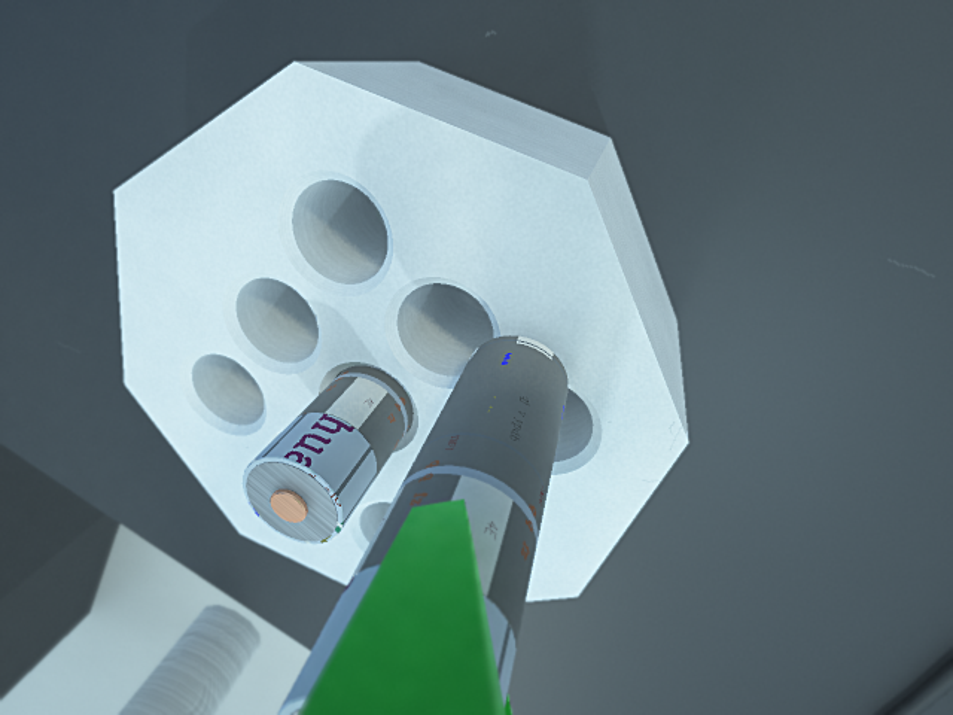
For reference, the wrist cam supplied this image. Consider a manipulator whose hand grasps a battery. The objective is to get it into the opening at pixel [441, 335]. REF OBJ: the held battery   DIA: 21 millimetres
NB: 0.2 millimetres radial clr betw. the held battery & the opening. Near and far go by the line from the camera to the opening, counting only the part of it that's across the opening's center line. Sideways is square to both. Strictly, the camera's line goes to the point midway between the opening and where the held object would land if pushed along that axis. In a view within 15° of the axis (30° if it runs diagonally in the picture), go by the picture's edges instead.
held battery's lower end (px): [516, 381]
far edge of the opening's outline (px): [422, 372]
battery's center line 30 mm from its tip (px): [480, 480]
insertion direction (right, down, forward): [0.27, -0.46, 0.84]
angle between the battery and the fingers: 18°
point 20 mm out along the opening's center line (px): [403, 384]
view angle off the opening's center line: 33°
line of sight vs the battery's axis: 33°
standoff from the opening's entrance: 2.2 mm
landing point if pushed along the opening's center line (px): [518, 375]
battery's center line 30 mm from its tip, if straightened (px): [475, 477]

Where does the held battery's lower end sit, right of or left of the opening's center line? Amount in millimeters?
right, 17.9 mm
